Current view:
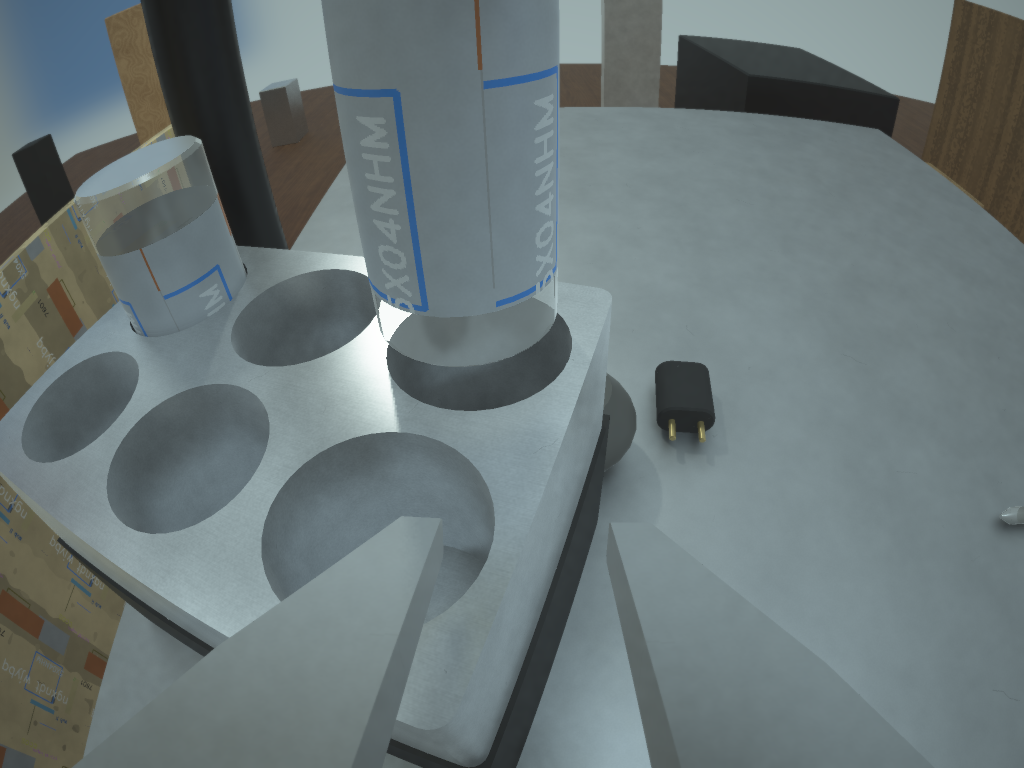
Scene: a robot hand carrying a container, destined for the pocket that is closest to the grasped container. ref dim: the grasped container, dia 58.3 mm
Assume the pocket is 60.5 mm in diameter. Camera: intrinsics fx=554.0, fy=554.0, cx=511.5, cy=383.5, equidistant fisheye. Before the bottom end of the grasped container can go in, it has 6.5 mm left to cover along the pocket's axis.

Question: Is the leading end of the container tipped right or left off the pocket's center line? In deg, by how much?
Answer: 1 deg left
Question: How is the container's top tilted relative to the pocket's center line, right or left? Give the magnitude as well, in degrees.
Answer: 1 deg right
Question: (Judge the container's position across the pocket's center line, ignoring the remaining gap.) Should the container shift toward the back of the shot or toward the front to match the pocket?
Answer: Toward the front
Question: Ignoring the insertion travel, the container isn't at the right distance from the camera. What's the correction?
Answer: Bring it closer to the camera.
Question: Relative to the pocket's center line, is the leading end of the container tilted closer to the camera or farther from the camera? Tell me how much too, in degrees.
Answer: 1 deg closer
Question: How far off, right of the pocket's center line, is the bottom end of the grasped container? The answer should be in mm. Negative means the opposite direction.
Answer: -2.2
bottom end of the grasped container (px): (467,312)
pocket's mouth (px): (478,342)
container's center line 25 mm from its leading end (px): (461,245)
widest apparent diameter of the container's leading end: 165 px
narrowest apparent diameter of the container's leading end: 95 px
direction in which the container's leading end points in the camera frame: [0.03, 0.74, 0.68]
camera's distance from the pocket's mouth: 17.9 cm
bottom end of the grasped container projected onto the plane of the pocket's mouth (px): (469,328)
